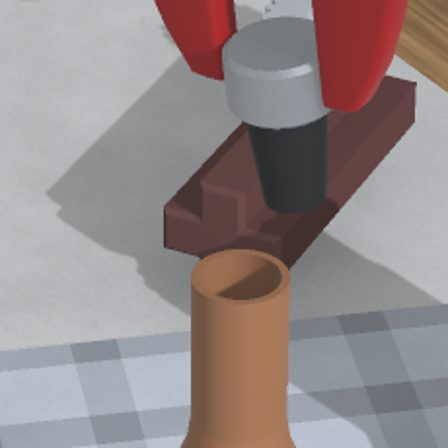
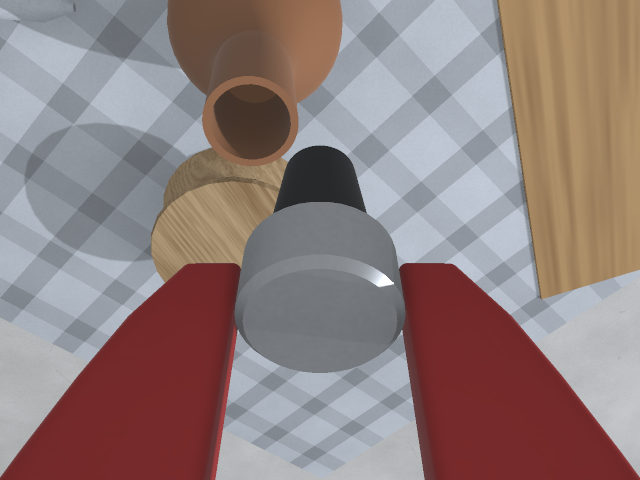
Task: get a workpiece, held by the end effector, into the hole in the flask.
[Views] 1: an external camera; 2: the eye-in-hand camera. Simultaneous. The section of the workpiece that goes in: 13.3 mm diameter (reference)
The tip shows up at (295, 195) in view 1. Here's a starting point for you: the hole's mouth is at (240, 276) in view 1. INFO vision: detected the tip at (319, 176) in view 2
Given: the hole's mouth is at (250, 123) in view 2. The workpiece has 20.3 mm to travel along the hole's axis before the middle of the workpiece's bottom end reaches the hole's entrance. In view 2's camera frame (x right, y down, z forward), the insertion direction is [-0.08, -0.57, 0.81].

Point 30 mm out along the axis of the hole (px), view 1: (242, 126)
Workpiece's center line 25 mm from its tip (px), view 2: (319, 296)
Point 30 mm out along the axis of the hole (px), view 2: (245, 213)
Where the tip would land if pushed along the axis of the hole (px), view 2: (310, 122)
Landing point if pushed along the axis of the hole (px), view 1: (292, 296)
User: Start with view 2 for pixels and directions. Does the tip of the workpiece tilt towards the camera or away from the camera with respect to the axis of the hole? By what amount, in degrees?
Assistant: Towards, 4°
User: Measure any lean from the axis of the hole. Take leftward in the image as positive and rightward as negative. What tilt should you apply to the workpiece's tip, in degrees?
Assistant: 5°
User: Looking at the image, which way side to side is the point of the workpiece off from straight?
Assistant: Right
